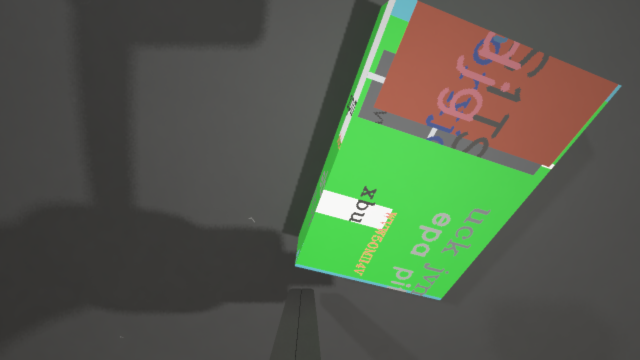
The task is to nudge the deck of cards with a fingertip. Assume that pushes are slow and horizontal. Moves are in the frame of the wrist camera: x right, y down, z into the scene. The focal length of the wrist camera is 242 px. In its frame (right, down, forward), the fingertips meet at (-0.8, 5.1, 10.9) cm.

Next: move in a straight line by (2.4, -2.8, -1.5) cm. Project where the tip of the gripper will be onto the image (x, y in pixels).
(359, 238)

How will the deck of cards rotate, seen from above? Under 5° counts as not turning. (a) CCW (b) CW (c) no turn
c

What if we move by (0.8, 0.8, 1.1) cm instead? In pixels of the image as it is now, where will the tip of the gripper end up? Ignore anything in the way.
(320, 298)
